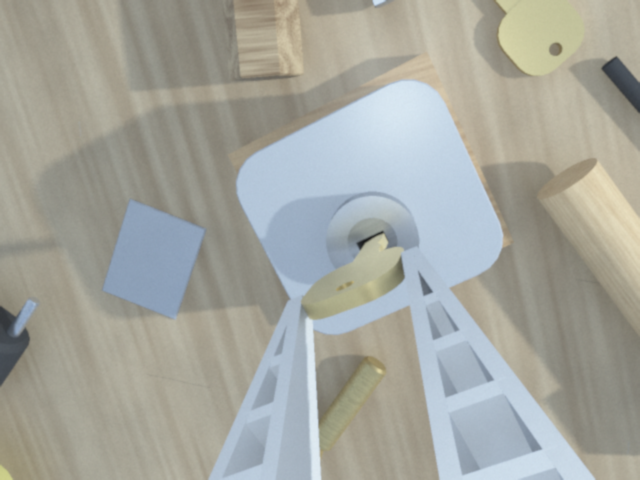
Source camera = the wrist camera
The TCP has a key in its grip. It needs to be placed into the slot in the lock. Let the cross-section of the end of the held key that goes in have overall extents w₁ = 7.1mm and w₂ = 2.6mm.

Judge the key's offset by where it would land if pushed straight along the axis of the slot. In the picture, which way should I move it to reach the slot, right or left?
left

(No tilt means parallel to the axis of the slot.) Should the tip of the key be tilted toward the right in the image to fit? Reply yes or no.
no

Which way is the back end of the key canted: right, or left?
It's canted left.

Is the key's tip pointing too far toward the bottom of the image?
No

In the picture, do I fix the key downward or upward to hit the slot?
Fix it downward in the picture.
